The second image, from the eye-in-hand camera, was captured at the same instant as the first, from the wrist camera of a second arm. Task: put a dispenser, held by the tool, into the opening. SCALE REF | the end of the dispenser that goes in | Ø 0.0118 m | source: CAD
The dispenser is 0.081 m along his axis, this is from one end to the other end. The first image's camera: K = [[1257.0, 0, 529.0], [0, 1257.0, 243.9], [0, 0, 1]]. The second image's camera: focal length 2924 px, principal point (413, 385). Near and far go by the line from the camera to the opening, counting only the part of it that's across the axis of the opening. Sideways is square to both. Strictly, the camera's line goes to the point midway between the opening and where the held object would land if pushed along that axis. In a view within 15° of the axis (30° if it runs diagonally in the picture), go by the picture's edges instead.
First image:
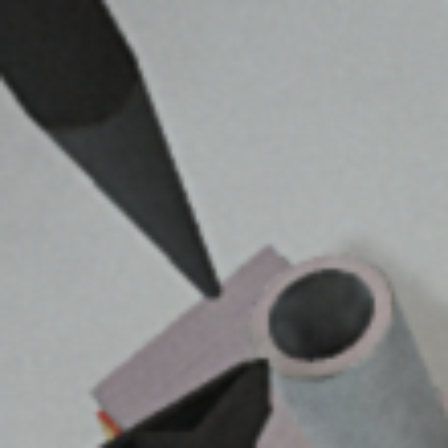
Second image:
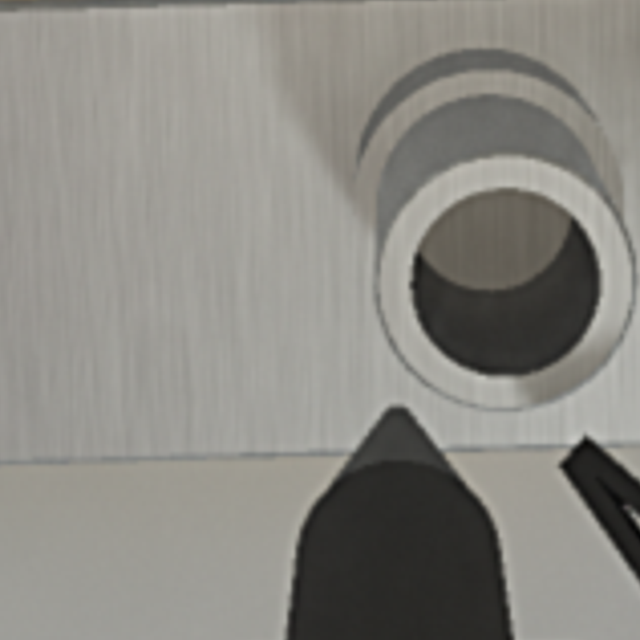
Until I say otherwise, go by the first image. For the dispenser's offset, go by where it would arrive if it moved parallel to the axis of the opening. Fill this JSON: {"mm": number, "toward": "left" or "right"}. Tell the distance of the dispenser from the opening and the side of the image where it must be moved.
{"mm": 10, "toward": "right"}
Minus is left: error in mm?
-10 mm
